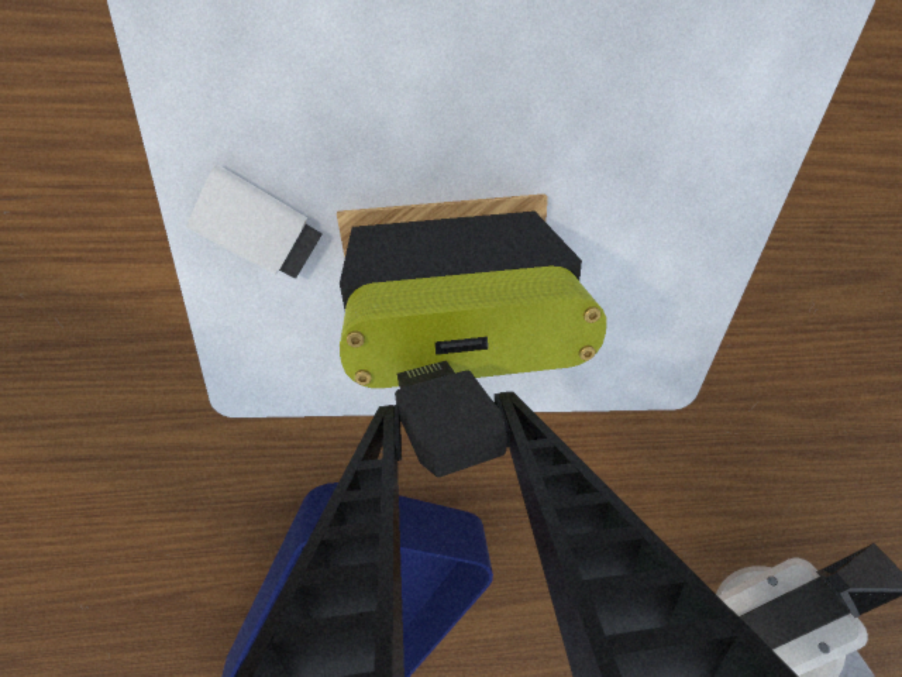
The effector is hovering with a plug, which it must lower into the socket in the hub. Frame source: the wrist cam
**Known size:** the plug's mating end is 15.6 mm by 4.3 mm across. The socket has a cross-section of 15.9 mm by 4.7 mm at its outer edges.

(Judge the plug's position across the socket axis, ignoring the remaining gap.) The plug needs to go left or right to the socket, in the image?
Right
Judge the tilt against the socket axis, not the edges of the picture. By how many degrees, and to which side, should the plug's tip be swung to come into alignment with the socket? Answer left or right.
15 degrees, right
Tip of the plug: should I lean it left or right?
Right.
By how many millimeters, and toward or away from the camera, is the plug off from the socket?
5.5 mm away from the camera.
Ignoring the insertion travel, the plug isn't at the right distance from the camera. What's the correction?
Bring it closer to the camera.
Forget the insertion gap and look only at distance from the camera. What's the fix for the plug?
Move it toward the camera.
